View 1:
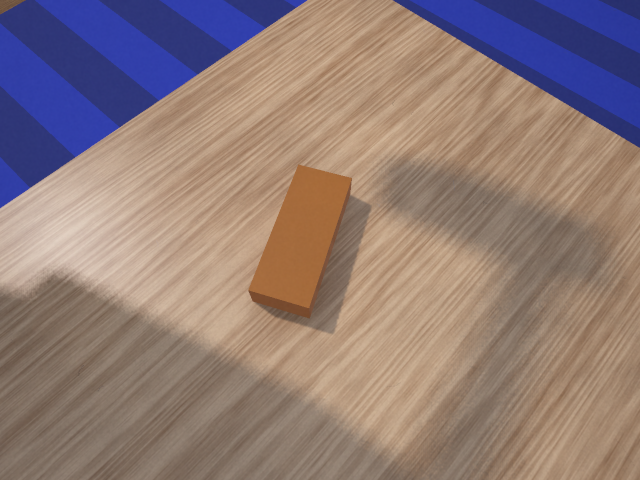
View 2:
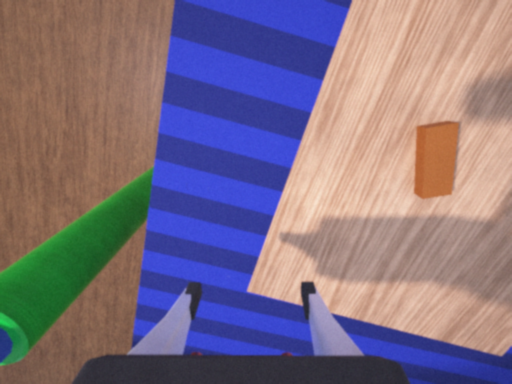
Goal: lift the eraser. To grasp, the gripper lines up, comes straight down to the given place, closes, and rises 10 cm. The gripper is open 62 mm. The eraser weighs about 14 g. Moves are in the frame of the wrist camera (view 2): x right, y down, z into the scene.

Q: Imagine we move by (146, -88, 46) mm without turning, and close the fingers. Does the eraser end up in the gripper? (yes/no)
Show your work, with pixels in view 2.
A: Open fingertips: (394, 157) and (473, 156)
Their height above the table: 5 mm
Way in: clear.
The fingers overlap it by 8 mm from their tips.
Width at the pads: 24 mm
Once gripped, the pads press on it about 10° from head-on.
Weight: about 14 g
Center of mass: (434, 160), 3 mm horizontally from the middle of where it's gripped
The pads can hold that.
Answer: yes

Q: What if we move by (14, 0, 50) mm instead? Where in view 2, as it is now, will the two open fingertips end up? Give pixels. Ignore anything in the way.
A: (231, 265) and (306, 264)

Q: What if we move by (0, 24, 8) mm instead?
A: (205, 320) and (298, 320)

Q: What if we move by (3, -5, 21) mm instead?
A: (212, 269) and (300, 269)
